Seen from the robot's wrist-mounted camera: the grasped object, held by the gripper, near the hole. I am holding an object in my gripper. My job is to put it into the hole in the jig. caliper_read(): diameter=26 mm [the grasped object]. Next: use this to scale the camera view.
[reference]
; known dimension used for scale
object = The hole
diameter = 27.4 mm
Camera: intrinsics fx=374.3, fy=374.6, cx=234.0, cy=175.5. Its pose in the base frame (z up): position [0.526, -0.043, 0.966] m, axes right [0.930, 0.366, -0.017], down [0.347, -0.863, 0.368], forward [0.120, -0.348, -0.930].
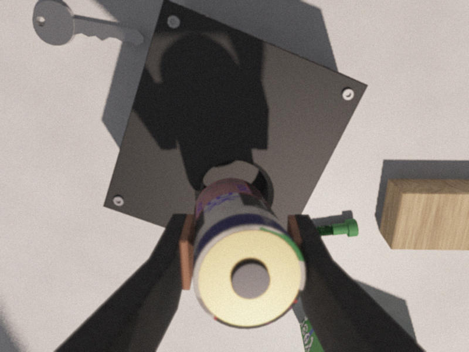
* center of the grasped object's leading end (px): (230, 213)
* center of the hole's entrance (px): (234, 194)
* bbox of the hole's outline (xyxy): [199, 162, 269, 225]
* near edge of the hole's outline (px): (236, 162)
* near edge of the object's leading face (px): (231, 177)
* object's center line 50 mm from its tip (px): (250, 279)
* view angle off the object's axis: 18°
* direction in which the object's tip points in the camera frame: [-0.10, -0.20, 0.97]
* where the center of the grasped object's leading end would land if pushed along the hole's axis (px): (231, 195)
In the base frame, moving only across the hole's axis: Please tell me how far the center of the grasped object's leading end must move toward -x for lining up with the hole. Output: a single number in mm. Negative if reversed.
-0.9
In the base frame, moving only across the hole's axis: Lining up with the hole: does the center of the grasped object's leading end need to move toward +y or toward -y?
+y
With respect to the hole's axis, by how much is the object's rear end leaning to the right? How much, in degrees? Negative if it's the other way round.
+6
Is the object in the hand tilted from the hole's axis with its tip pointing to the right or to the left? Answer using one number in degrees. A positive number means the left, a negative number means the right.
+6
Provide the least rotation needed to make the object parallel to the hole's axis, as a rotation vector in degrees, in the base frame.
[12, -3, 0]
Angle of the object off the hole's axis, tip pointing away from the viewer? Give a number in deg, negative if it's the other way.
+10
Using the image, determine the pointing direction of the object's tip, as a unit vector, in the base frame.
[-0.05, -0.20, -0.98]
